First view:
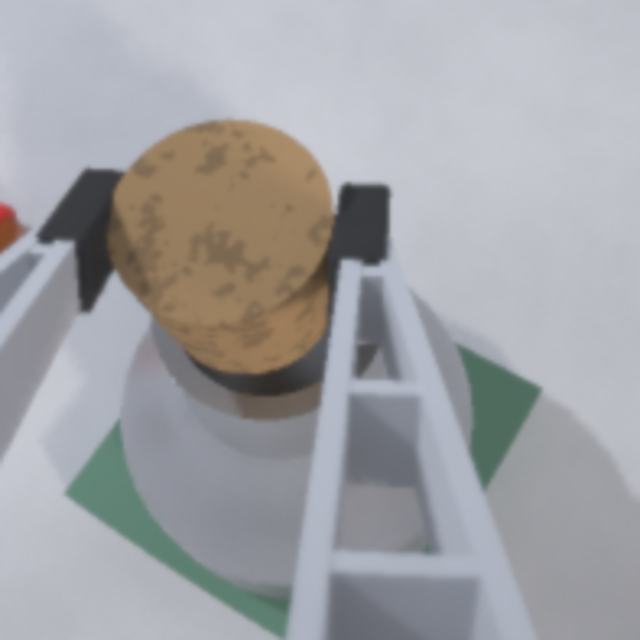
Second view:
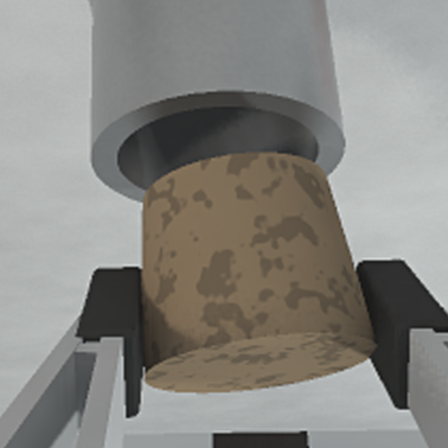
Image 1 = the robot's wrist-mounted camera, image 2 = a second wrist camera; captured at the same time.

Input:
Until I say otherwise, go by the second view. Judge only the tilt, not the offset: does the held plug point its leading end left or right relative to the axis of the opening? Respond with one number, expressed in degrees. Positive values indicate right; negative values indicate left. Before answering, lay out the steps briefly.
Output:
Leading end at (234, 195)
20 mm back along its center line: (257, 346)
If it were straight, that would be at (245, 346)
The difference has a component of 11.9 px right
At about 8.36 px/mm, that's 11.9 / 8.36 = 1.4 mm
Its tail end leans asin(1.4 / 20) = 4° that way, so its leading end points left
=> -4
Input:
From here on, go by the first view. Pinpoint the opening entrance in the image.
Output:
(267, 306)
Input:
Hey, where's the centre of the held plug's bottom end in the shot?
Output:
(250, 291)
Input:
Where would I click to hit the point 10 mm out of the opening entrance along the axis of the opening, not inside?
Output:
(260, 279)
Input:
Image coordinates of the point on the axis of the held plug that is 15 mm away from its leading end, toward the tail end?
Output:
(229, 244)
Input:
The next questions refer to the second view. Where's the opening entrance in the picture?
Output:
(217, 158)
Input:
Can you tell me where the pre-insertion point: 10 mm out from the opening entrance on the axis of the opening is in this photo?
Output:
(222, 228)
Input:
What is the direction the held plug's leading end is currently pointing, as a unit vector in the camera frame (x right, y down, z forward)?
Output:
[-0.11, -0.90, 0.43]
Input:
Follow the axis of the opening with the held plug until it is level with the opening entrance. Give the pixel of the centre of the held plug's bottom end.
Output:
(232, 158)
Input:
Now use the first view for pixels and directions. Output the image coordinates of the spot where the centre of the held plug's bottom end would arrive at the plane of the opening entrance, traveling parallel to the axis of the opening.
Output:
(254, 305)
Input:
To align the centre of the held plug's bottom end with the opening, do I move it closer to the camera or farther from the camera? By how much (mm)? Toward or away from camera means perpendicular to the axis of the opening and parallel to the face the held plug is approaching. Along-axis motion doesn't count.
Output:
0.6 mm closer
